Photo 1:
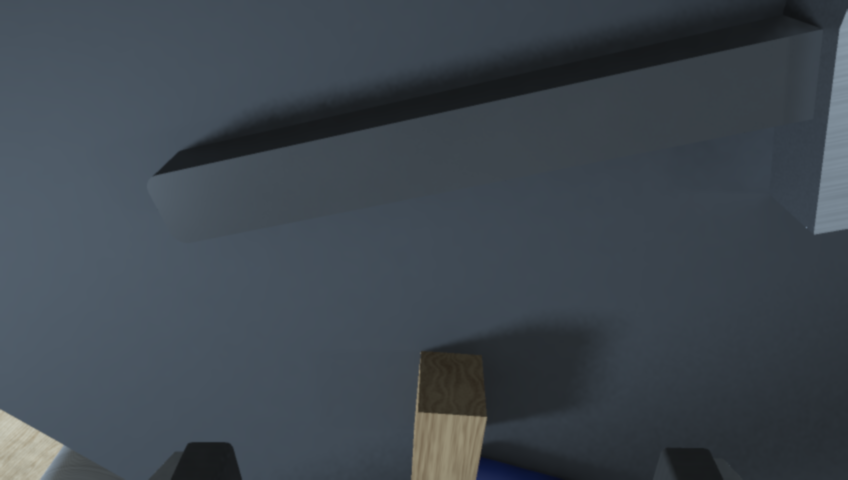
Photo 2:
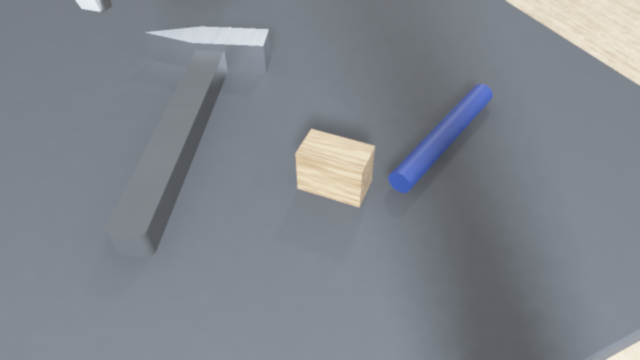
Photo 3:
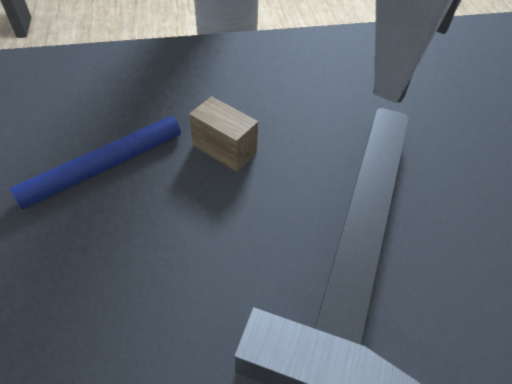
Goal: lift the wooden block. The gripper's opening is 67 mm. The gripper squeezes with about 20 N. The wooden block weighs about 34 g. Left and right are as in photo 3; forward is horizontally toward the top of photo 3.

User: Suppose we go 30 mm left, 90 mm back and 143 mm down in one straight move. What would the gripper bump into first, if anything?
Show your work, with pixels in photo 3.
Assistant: Path of the gripper's tip: [413, 58] to [334, 315]
Height above the table: 146 mm to 3 mm
After 140 mm, a finger hits the hammer at [326, 333].
Answer: The hammer
